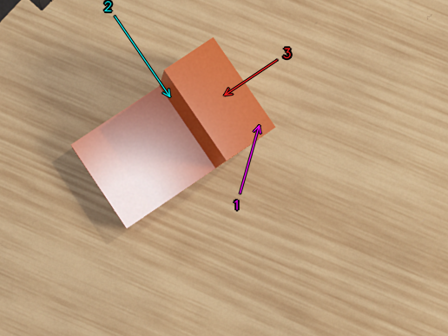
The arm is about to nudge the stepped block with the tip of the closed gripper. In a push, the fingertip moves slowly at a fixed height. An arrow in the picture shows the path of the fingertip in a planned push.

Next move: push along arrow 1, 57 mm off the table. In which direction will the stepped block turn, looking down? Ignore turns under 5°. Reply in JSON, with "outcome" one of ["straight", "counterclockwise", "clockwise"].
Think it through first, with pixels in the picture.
The push goes from [240, 193] to [259, 125].
In the picture, it goes mostly up.
The center of mass is at [188, 125]. Projected to the push's height, it's at [193, 117].
The push's line passes right of the center of mass.
Pushing up, right of the center of mass, turns it counterclockwise.
Answer: {"outcome": "counterclockwise"}
